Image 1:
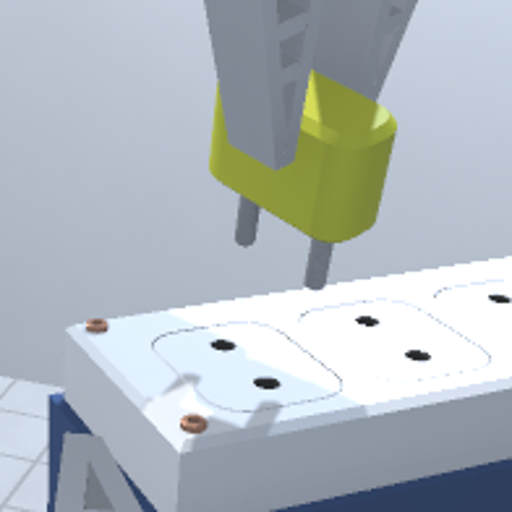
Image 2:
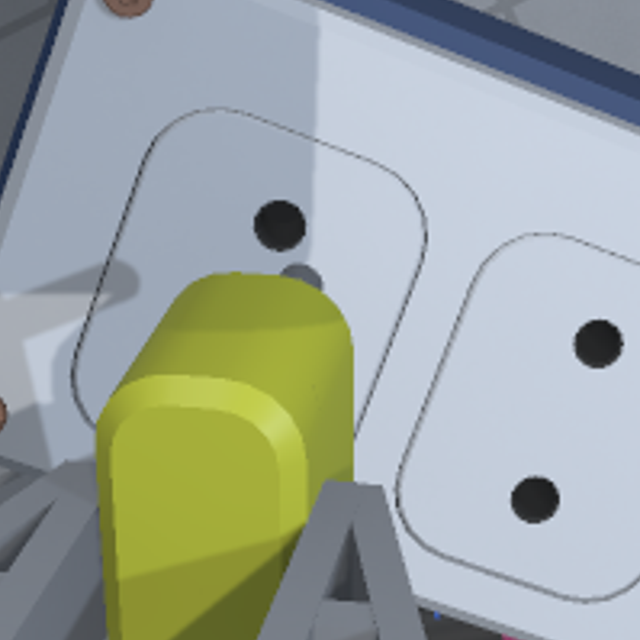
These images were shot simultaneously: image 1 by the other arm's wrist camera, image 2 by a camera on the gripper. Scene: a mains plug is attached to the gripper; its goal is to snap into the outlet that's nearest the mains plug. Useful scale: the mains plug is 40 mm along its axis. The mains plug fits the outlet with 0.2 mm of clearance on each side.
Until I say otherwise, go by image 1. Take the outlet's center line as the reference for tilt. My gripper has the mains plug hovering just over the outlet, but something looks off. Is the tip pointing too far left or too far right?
Too far left.
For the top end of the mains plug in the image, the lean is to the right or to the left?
right
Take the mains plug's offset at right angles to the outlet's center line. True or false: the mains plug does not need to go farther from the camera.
True
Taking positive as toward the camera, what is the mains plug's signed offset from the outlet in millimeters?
-3 mm
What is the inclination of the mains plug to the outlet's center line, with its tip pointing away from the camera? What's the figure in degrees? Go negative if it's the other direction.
16
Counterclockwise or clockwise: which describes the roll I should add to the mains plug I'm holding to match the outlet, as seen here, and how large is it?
Clockwise, 19°.
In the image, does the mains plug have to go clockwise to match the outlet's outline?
Yes.
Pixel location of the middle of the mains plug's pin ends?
x=278, y=263
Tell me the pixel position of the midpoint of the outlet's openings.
x=244, y=363
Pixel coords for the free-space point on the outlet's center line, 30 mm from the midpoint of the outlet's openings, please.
x=256, y=229
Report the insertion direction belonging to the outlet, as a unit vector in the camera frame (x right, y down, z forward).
[-0.01, 0.89, 0.45]
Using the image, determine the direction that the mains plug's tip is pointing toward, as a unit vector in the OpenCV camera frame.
[0.00, 0.73, 0.68]
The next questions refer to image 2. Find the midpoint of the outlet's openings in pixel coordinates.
x=249, y=308
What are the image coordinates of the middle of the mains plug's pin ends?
x=302, y=373
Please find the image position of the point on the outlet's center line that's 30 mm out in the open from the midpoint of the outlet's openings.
x=237, y=374
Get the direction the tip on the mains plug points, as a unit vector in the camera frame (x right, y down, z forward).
[0.07, -0.44, 0.90]
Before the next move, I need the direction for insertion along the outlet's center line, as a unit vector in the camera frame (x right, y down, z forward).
[-0.13, -0.24, 0.96]
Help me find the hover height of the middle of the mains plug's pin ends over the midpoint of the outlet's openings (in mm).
22 mm
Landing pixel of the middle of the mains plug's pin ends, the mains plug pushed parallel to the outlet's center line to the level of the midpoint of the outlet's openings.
x=304, y=325
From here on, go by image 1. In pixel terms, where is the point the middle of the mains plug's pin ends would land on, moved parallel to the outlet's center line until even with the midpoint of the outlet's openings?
x=269, y=358
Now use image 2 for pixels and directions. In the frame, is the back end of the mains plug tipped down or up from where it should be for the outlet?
down
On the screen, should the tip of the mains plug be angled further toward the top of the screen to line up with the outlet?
No
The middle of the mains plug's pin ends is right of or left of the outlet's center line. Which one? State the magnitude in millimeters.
Right, 6 mm
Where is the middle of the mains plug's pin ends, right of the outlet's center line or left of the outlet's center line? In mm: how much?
Right, 6 mm
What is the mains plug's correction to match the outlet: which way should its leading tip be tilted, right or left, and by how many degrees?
Left, 11 degrees
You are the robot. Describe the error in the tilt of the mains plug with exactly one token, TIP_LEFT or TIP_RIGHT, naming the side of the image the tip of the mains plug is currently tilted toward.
TIP_RIGHT
